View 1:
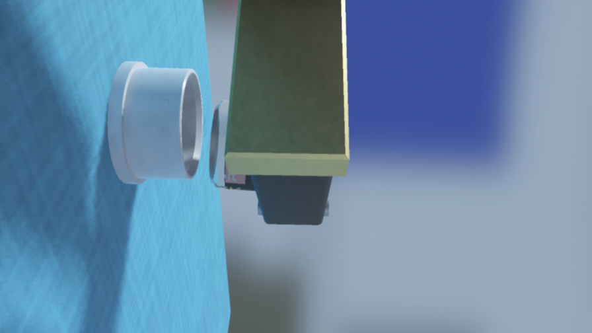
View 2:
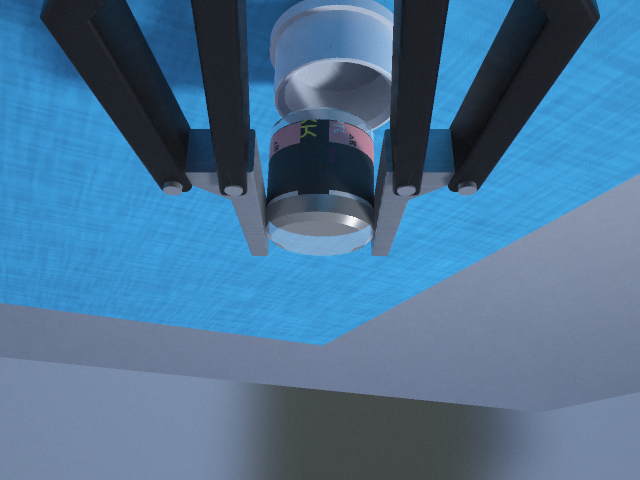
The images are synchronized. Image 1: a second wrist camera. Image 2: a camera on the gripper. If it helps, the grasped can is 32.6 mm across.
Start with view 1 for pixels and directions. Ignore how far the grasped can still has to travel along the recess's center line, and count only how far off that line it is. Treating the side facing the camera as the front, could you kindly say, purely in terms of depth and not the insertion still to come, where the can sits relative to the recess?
Behind it
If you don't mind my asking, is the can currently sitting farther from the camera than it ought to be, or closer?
farther
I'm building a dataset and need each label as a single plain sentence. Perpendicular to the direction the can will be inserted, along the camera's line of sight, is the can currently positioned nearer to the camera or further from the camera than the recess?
It is positioned further from the camera.
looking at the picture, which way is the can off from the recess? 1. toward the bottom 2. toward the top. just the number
1
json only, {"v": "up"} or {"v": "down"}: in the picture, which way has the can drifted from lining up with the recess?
{"v": "down"}
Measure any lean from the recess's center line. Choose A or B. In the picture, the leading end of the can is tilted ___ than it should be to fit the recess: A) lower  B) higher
B
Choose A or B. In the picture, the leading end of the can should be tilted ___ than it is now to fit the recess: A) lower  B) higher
A
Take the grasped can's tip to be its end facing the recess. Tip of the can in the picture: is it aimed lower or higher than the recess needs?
higher
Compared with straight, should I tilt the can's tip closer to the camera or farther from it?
Farther from the camera.
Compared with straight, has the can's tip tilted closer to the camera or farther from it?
Closer to the camera.
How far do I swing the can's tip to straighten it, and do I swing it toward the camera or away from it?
2.7°, away from the camera
